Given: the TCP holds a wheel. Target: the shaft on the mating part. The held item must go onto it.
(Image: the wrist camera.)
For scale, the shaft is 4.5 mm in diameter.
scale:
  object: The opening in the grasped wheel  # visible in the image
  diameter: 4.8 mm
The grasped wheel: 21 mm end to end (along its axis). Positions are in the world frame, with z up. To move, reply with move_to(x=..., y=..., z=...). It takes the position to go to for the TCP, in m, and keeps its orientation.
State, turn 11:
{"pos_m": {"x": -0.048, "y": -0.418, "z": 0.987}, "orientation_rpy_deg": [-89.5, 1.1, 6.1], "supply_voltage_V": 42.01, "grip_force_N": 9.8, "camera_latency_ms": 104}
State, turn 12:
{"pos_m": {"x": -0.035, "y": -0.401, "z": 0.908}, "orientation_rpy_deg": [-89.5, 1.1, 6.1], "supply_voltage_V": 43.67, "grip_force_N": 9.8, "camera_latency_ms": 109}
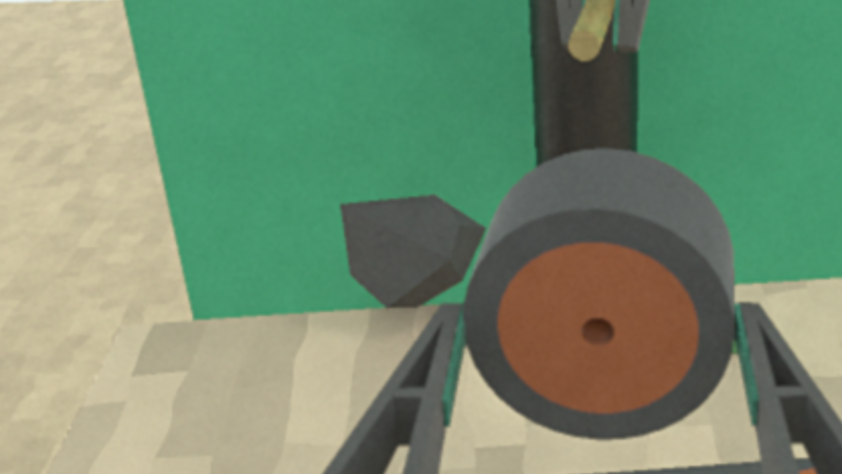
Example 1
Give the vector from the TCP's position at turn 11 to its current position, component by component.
{"x": 0.013, "y": 0.017, "z": -0.079}
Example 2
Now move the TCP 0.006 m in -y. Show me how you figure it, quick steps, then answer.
Now at {"x": -0.035, "y": -0.401, "z": 0.908}
Move by {"x": 0.000, "y": -0.006, "z": 0.000}
x: -0.035 + 0.000 = -0.035
y: -0.401 - 0.006 = -0.407
z: 0.908 + 0.000 = 0.908
Answer: move_to(x=-0.035, y=-0.407, z=0.908)
